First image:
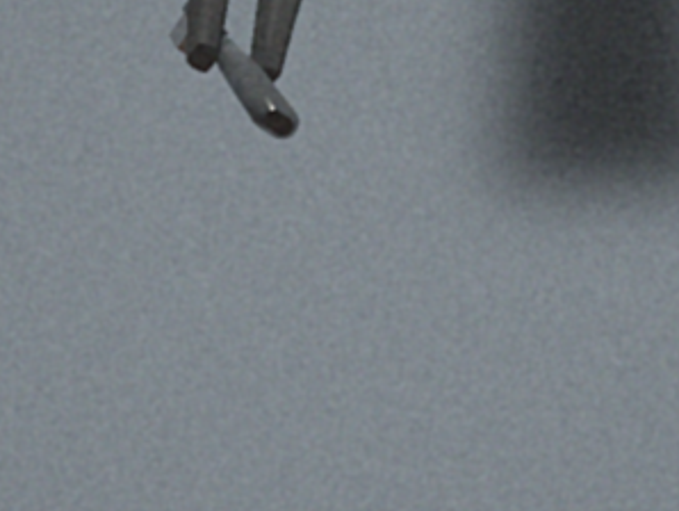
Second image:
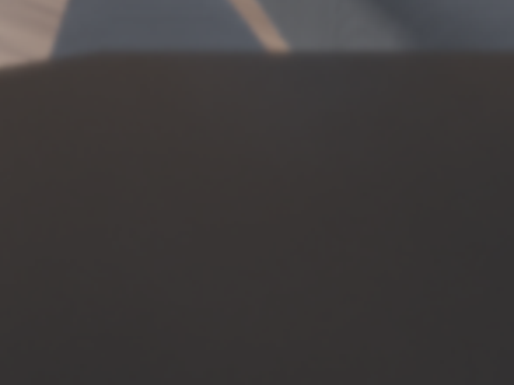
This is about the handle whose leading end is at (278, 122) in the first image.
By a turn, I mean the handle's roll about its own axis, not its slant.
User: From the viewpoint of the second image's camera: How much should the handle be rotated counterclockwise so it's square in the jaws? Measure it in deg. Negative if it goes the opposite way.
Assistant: -14
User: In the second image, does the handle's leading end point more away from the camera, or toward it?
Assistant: Away
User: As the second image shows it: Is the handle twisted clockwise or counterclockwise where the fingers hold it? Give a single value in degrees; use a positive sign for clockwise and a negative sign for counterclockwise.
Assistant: -14
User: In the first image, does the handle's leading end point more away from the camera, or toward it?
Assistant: Toward
